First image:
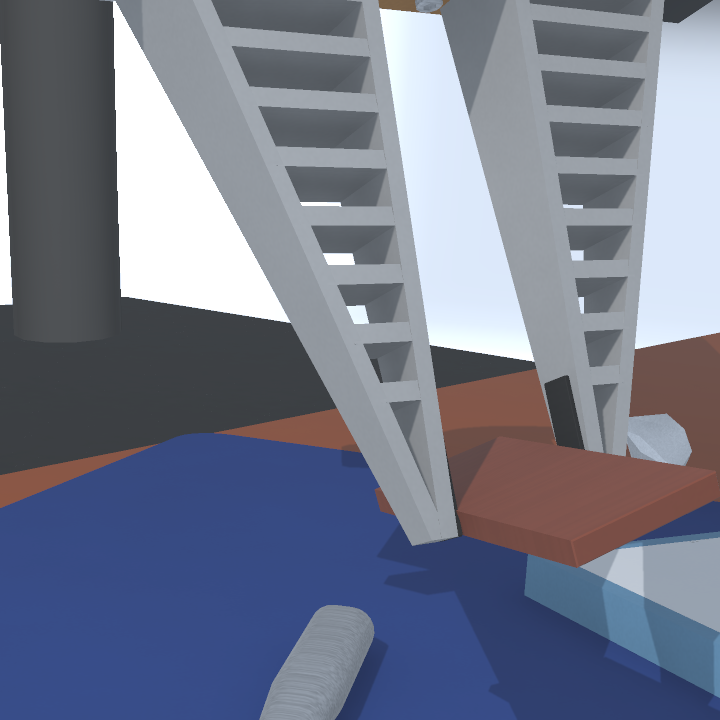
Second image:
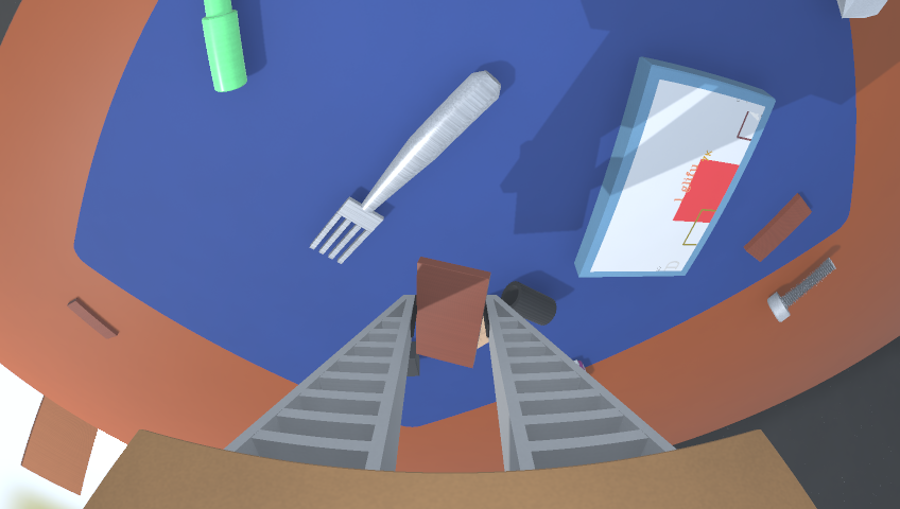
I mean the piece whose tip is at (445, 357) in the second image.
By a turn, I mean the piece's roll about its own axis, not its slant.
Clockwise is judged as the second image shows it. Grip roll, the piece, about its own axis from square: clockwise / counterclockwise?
Clockwise
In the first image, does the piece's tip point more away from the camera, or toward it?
Toward
